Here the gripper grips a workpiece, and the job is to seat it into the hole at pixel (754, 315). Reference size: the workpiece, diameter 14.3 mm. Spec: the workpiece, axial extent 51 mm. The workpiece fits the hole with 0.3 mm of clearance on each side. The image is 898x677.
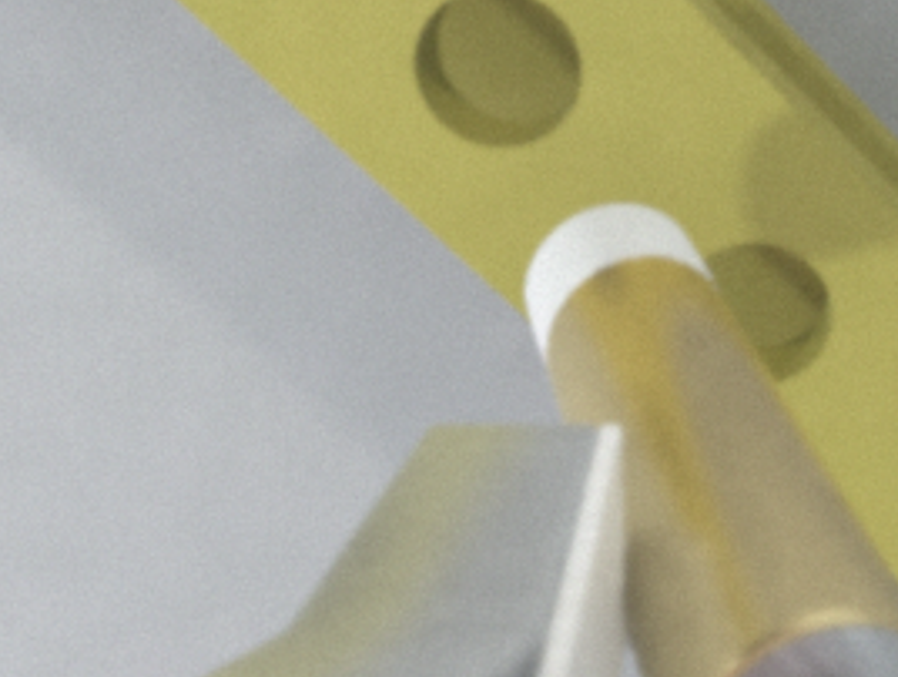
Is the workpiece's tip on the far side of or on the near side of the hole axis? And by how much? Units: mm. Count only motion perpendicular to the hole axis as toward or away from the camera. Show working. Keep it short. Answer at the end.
Tip at [612, 281], hole at [754, 315]
Gap along the axis ≈ 10.6 mm
Pushed straight in, it lands at [629, 230]
Its miss has a component of 61.0 px to the near side
Scale that way ≈ 9.85 px/mm
Offset = 61.0 / 9.85 = 6.2 mm
So: 6.2 mm to the near side
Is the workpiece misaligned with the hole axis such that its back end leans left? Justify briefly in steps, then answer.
Tip at [612, 281]
30 mm back along its center line: [708, 493]
If it were straight, that would be at [539, 500]
The difference has a component of 164.1 px right
At about 16.35 px/mm, that's 164.1 / 16.35 = 10.0 mm
Its back end leans asin(10.0 / 30) = 19° that way, so its tip points left
So: No
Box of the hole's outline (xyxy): [675, 243, 832, 385]
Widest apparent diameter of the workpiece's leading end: 174 px
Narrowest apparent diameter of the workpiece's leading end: 149 px
